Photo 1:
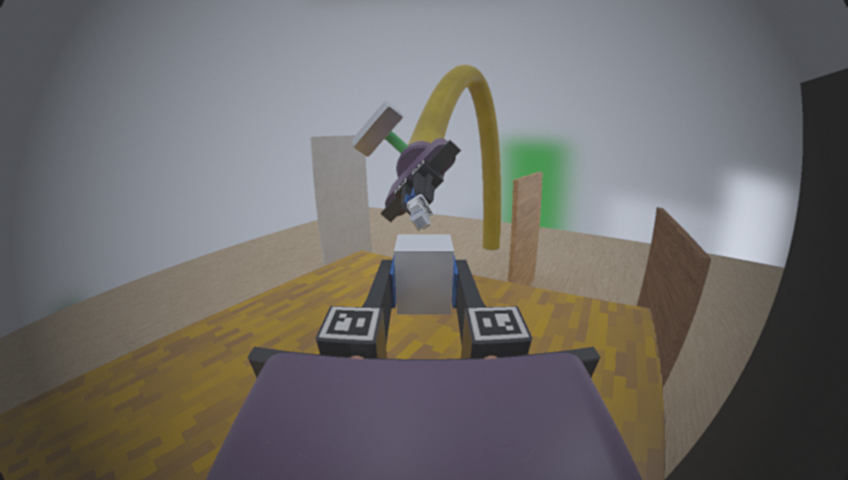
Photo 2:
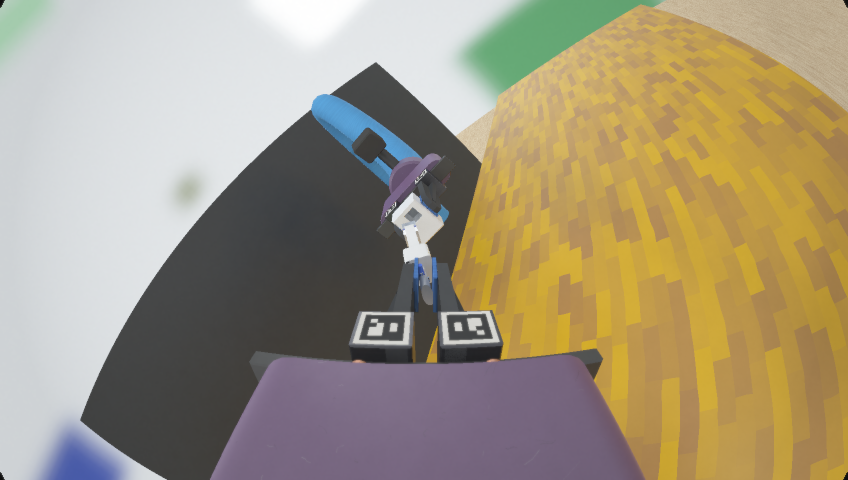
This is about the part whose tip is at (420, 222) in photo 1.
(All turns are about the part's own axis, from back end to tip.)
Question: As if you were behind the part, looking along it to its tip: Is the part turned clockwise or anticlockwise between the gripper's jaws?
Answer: Anticlockwise
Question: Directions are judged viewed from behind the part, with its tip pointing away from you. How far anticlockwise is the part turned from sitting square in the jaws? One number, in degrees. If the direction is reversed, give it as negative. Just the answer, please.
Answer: 13
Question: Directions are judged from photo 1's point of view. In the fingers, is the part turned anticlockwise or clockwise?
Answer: Clockwise
